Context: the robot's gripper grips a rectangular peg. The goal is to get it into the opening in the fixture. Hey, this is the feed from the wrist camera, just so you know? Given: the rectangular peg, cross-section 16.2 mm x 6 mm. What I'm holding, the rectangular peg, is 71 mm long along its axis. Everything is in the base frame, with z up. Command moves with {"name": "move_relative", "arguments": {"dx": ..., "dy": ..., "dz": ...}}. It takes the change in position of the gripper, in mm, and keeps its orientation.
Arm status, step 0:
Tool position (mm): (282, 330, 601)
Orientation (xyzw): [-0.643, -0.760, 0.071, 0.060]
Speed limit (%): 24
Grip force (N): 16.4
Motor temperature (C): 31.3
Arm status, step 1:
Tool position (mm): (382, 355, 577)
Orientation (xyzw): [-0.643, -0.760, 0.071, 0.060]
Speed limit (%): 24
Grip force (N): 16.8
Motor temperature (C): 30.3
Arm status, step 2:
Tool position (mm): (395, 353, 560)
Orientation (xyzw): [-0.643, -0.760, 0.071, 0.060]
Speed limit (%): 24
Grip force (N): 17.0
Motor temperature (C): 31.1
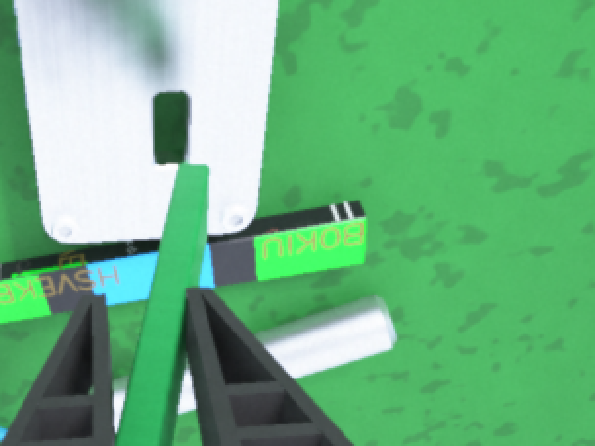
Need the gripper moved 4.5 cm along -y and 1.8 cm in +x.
{"name": "move_relative", "arguments": {"dx": 18, "dy": -45, "dz": 0}}
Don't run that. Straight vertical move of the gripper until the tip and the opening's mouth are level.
{"name": "move_relative", "arguments": {"dx": 0, "dy": 0, "dz": -27}}
